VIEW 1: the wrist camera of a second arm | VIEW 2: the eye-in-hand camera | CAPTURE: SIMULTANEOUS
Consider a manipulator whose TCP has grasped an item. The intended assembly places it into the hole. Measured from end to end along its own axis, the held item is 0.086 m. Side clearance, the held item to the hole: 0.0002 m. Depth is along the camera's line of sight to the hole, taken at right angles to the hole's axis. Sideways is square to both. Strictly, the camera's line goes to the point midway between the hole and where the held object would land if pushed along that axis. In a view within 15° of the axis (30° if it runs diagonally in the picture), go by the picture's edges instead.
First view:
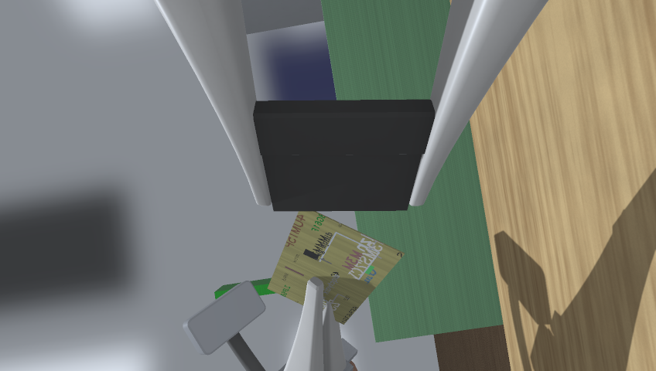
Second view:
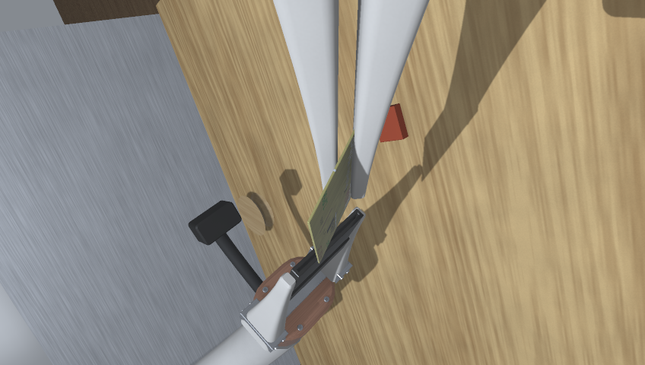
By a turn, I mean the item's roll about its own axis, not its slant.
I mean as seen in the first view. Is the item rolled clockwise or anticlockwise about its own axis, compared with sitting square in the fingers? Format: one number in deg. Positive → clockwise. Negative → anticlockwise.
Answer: -26

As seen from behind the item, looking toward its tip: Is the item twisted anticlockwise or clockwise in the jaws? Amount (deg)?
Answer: 26° clockwise

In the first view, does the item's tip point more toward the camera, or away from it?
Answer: Toward

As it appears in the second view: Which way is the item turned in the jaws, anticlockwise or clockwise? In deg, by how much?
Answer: 26° clockwise

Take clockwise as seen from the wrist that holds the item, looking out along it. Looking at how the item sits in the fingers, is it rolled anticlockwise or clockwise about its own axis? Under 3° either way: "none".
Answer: Clockwise
